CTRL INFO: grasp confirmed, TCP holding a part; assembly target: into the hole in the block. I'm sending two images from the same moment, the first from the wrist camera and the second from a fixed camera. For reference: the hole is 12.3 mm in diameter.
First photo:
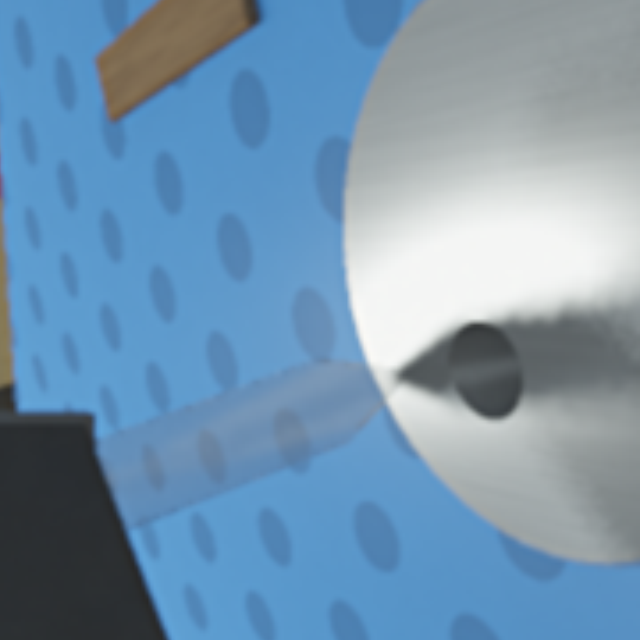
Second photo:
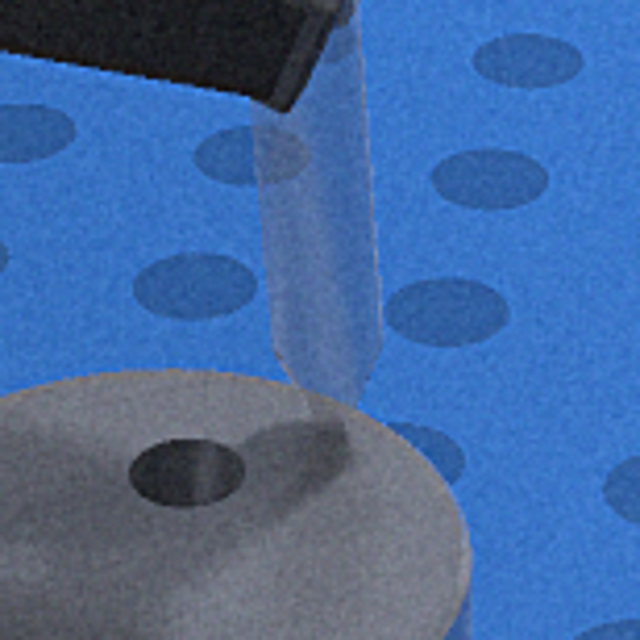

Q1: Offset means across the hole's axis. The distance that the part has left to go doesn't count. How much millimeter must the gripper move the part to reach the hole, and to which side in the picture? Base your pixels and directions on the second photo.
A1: 15.7 mm to the left
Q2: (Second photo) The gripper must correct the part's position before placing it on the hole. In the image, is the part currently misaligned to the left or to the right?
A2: To the right
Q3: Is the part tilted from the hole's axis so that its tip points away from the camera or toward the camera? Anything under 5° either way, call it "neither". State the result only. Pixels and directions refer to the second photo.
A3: neither
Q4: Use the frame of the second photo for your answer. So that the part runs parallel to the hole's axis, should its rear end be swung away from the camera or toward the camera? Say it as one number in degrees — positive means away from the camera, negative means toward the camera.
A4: -1.3
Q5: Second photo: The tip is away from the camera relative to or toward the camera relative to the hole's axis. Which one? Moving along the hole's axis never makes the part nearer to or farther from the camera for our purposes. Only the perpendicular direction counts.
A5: Away
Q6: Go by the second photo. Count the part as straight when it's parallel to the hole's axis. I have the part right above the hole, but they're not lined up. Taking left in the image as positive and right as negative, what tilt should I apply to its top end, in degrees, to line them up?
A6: -3.5°
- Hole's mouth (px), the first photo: (484, 371)
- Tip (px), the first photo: (393, 377)
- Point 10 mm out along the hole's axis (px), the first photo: (412, 394)
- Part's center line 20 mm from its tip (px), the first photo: (267, 425)
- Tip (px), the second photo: (335, 425)
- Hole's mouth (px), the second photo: (187, 472)
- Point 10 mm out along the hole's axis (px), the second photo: (184, 393)
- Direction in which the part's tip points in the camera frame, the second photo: [0.04, 0.89, 0.46]
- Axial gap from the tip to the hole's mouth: 0.2 mm
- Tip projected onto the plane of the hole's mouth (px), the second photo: (335, 427)
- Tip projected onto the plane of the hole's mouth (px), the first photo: (395, 376)
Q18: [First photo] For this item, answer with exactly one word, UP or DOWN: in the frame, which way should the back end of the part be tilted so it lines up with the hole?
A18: UP
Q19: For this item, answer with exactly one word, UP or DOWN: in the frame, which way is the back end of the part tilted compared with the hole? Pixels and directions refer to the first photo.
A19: DOWN
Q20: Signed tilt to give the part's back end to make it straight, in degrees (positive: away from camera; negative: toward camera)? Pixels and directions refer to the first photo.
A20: +2.2°
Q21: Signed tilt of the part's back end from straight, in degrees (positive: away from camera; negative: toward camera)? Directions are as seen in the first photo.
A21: -2.2°
